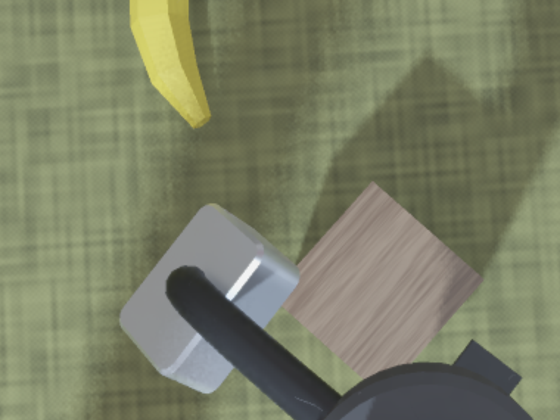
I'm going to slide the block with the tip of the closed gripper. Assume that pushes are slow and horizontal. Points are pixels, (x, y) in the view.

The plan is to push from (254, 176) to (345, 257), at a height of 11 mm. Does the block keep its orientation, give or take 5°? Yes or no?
Yes
